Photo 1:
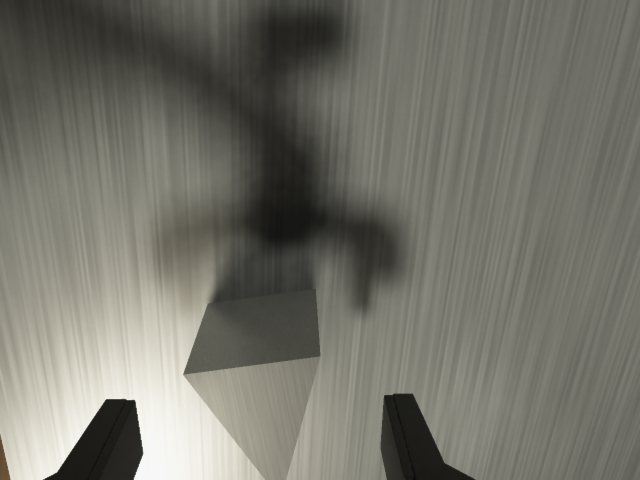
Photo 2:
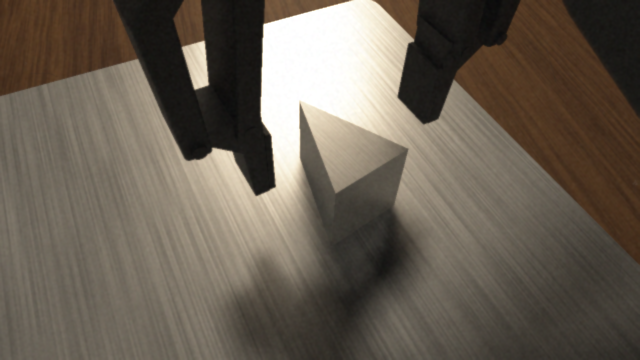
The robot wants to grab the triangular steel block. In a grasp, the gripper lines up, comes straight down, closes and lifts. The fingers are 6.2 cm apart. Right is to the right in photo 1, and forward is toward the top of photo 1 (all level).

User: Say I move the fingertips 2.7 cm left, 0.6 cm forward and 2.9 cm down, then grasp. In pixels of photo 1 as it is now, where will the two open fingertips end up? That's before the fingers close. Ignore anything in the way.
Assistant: (76, 346) and (281, 343)

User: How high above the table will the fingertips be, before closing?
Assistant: 0.6 cm

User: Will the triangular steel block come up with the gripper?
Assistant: No.
